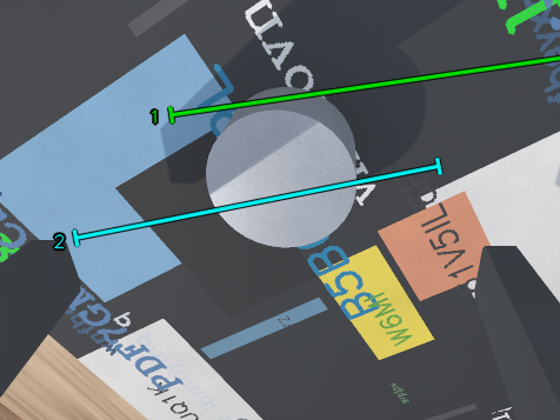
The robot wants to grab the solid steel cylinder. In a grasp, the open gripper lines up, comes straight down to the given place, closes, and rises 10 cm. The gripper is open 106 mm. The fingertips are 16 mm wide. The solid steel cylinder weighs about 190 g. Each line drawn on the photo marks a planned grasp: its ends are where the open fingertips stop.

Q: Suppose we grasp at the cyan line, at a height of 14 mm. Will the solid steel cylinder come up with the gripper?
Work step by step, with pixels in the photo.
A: Open fingertips: (75, 238) and (438, 166)
Way in: clear.
The fingers overlap it by 7 mm from their tips.
Width at the pads: 37 mm
Once gripped, the pads press on it head-on.
Weight: about 190 g
Center of mass: (286, 167), 7 mm horizontally from the middle of where it's gripped
The pads can hold that.
Answer: Yes
